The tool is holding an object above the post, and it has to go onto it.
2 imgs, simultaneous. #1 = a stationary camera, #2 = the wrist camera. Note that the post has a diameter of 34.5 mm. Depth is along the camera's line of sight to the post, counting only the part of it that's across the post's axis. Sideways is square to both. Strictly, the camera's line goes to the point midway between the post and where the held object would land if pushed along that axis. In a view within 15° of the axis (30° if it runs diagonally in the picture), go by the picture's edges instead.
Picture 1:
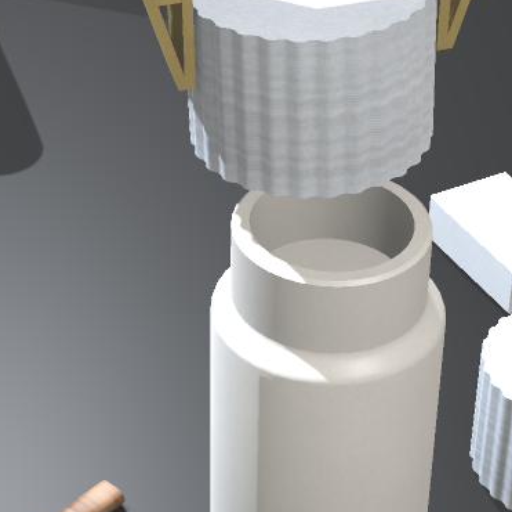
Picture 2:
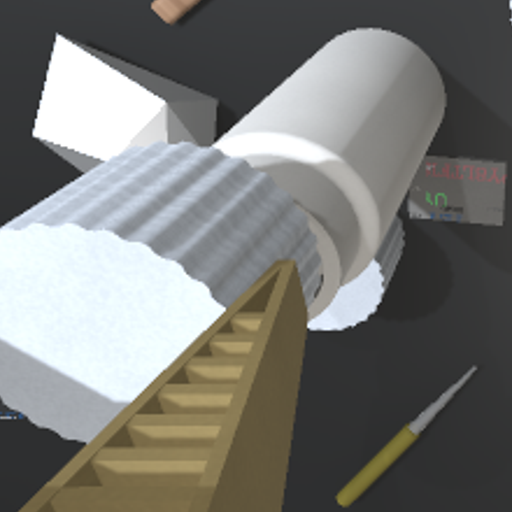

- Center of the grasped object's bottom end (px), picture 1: [310, 130]
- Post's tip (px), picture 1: [331, 221]
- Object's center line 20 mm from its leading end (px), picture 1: [309, 28]
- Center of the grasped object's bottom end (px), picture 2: [203, 248]
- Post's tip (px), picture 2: [251, 263]
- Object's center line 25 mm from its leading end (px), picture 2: [119, 331]
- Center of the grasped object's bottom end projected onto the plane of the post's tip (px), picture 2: [231, 216]
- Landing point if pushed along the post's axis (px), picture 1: [308, 187]

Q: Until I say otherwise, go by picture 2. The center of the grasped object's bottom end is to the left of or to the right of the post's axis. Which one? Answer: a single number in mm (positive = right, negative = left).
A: -8.1

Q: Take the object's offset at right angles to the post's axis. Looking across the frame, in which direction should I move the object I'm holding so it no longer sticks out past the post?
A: To the right.

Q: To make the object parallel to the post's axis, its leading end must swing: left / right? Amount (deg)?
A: Left, 3°

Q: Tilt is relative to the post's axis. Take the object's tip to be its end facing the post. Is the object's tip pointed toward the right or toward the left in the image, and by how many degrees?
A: Toward the right, 3°

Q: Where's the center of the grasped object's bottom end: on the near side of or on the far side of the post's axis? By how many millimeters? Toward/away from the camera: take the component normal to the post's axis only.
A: Near side, 7.1 mm

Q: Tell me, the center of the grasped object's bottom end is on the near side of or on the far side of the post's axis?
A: Near side

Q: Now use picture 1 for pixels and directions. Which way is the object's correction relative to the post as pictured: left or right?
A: Right

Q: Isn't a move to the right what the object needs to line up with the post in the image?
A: Yes

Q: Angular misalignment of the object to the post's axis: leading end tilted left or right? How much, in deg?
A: Right, 2°
